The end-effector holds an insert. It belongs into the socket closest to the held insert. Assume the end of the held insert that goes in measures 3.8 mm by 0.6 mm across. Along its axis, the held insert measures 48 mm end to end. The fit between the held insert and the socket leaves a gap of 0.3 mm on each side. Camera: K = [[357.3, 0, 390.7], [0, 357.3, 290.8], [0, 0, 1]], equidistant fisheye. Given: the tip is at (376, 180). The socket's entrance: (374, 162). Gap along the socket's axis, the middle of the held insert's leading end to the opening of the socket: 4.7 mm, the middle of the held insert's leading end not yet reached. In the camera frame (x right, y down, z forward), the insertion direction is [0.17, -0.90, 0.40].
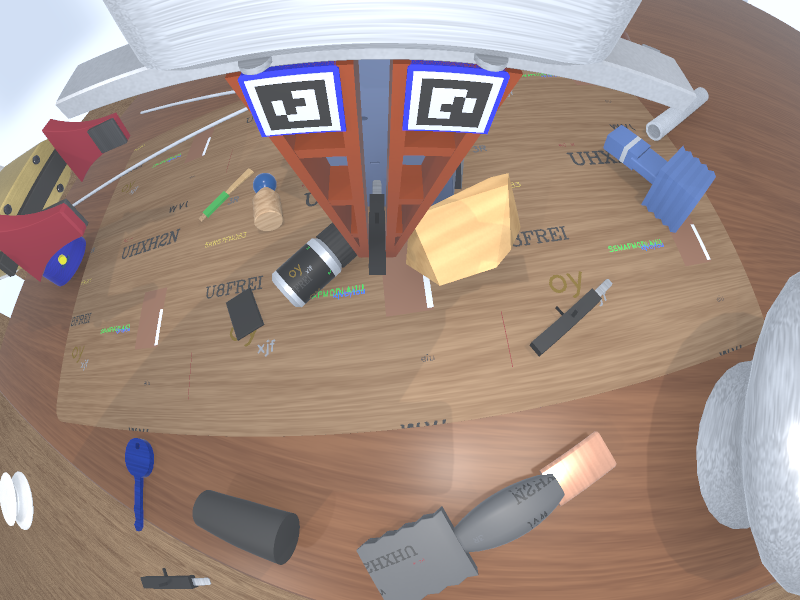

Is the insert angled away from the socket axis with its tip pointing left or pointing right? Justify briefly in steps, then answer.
Tip at (376, 180)
30 mm back along its center line: (377, 231)
If it were straight, that would be at (362, 235)
The difference has a component of 13.0 px right
At about 2.52 px/mm, that's 13.0 / 2.52 = 5.2 mm
Its rear end leans asin(5.2 / 30) = 10° that way, so its tip points left
Final answer: Left
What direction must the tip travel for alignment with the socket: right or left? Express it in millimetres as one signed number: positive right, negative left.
-2.9
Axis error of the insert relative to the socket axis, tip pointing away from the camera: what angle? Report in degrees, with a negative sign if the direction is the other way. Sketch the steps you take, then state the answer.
If it were straight, the insert would be seen about 50° from end-on
It's seen about 42° from end-on
Its rear end leans 50 - 42 = 8° closer to the camera, so its tip points farther from the camera
Final answer: 8
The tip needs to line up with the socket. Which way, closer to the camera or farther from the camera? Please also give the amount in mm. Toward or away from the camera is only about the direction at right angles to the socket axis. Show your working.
Tip at (376, 180), socket at (374, 162)
Gap along the axis ≈ 4.7 mm
Pushed straight in, it lands at (378, 172)
Its miss has a component of 8.7 px farther from the camera
Scale that way ≈ 1.48 px/mm
Offset = 8.7 / 1.48 = 5.9 mm
Final answer: Closer, 5.9 mm
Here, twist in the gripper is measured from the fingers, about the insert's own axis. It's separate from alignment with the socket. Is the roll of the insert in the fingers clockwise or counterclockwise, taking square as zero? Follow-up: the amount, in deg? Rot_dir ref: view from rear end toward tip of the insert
Hard to tell from this view: probably between 14° clockwise and 26° counterclockwise. A closer look or another angle would help.
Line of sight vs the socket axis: 47°
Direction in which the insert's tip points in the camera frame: [-0.03, -0.87, 0.50]
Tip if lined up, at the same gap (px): (372, 170)
